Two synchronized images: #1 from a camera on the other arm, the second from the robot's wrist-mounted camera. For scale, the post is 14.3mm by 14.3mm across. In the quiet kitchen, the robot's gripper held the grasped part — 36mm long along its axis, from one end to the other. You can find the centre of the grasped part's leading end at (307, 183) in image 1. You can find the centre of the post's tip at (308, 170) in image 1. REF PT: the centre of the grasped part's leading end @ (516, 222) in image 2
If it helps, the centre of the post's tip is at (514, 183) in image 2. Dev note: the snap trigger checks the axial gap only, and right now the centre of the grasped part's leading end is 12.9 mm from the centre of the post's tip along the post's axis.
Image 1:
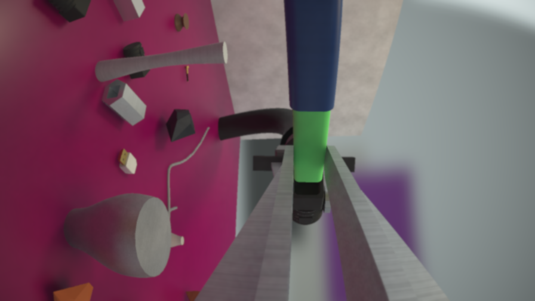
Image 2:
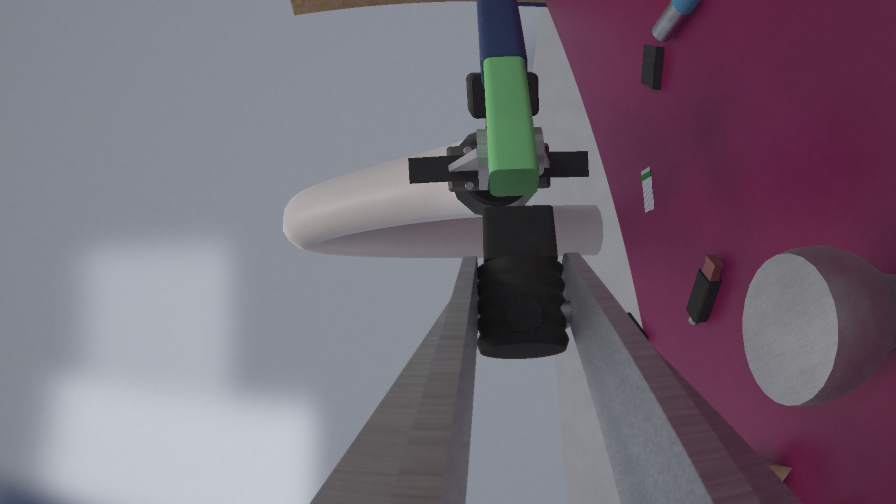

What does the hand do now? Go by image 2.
It's lined up and straight, so guide it straight on.
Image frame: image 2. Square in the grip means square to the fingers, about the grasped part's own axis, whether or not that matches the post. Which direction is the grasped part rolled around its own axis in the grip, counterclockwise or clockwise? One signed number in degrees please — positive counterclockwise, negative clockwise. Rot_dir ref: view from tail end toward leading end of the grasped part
0
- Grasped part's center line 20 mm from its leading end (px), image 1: (306, 200)
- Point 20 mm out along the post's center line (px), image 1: (306, 189)
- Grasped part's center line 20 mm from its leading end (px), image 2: (520, 290)
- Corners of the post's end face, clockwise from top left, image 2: (488, 170), (540, 168), (537, 195), (490, 196)
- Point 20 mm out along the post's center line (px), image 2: (518, 245)
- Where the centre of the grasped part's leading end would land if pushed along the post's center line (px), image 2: (514, 183)
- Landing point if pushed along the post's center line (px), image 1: (308, 170)
